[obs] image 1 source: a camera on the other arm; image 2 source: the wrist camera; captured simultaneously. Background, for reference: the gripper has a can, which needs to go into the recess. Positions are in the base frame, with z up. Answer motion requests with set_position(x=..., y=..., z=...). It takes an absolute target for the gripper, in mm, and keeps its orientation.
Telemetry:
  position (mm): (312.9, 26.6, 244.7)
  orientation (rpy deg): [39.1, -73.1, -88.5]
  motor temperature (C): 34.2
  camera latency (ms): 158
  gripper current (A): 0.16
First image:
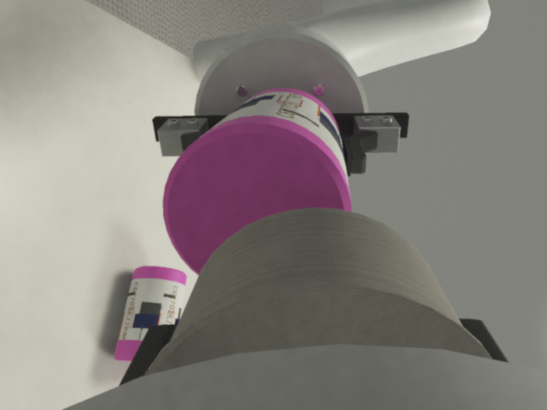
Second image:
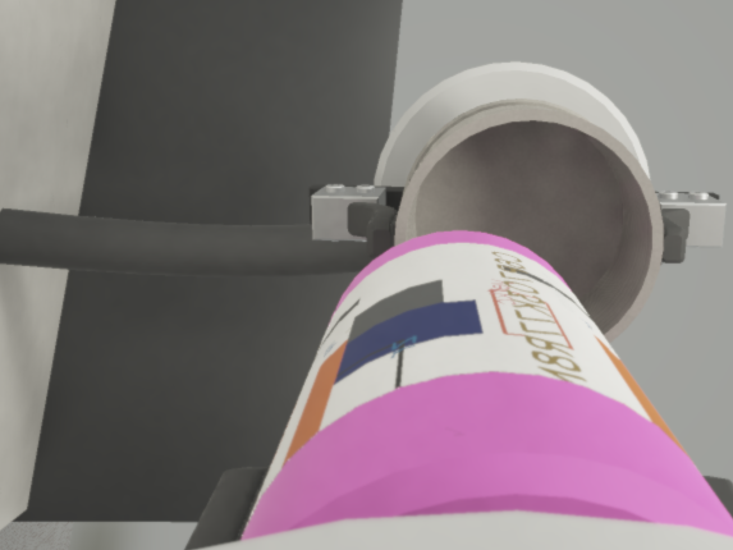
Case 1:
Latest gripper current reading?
0.16 A

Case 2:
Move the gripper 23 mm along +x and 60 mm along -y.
set_position(x=335.9, y=-33.4, z=244.7)
